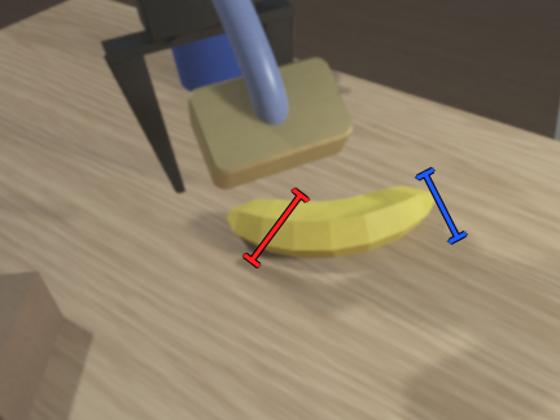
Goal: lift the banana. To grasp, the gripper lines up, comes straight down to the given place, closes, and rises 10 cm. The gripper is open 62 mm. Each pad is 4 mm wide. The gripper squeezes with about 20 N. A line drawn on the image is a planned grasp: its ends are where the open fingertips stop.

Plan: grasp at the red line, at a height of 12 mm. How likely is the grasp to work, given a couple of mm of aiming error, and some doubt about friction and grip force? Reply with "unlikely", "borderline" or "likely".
likely
